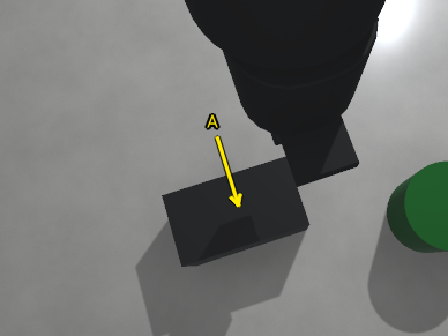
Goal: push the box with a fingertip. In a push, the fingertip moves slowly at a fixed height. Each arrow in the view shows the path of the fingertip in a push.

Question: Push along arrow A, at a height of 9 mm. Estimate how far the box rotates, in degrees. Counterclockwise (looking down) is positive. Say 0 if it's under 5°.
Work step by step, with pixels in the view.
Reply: The push goes from (217, 137) to (238, 205).
In the view, it goes mostly down.
The center of mass is at (239, 213).
The push's line passes through the center of mass.
Pushing down, through the center of mass, slides it with almost no turn.
Answer: 0
